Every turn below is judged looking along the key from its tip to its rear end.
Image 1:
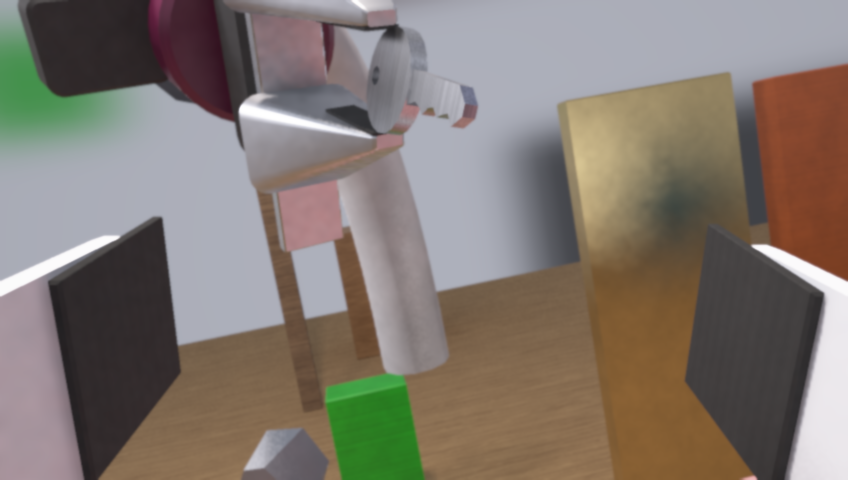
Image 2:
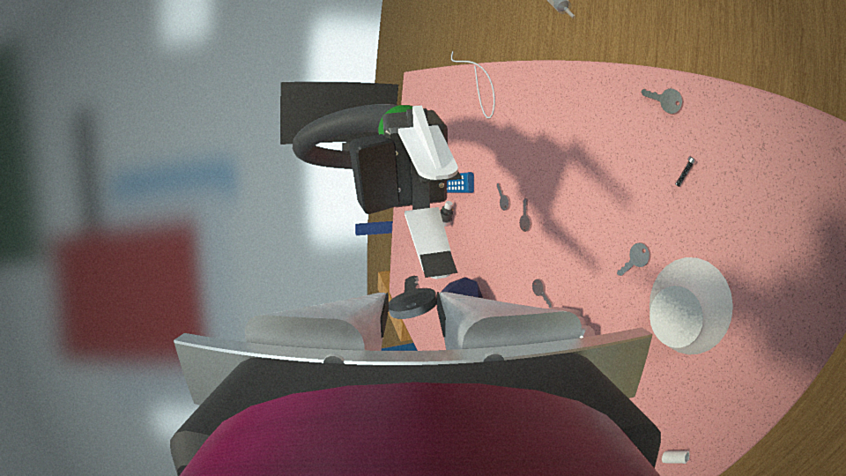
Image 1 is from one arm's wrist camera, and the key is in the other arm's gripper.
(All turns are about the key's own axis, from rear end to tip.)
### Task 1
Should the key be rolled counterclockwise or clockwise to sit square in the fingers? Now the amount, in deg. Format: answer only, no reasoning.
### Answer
Counterclockwise, 15°
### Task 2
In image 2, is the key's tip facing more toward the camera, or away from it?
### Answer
Away
